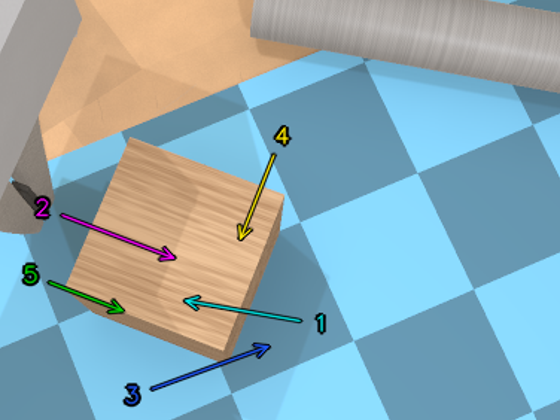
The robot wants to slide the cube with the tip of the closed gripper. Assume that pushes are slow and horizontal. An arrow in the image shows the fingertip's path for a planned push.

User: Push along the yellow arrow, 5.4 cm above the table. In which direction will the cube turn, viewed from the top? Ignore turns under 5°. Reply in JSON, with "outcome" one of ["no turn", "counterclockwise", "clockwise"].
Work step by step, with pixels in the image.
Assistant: The push goes from (273, 155) to (240, 238).
In the image, it goes mostly down.
The center of mass is at (181, 258). Projected to the push's height, it's at (177, 246).
The push's line passes right of the center of mass.
Pushing down, right of the center of mass, turns it clockwise.
Answer: {"outcome": "clockwise"}
